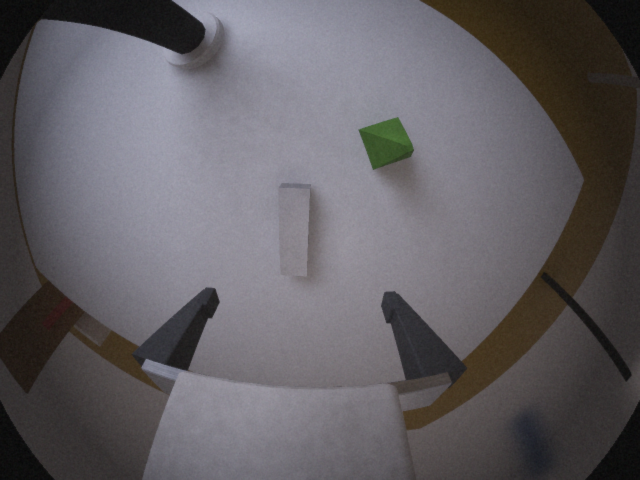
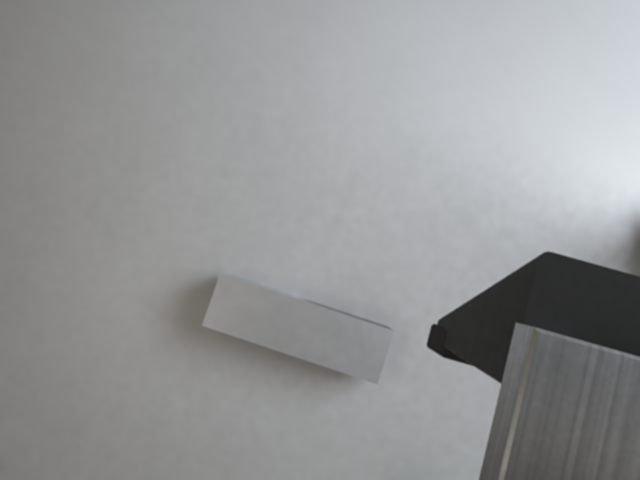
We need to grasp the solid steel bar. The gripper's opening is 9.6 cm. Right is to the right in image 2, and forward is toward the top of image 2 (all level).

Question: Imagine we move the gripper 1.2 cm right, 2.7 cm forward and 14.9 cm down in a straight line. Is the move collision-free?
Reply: Yes.
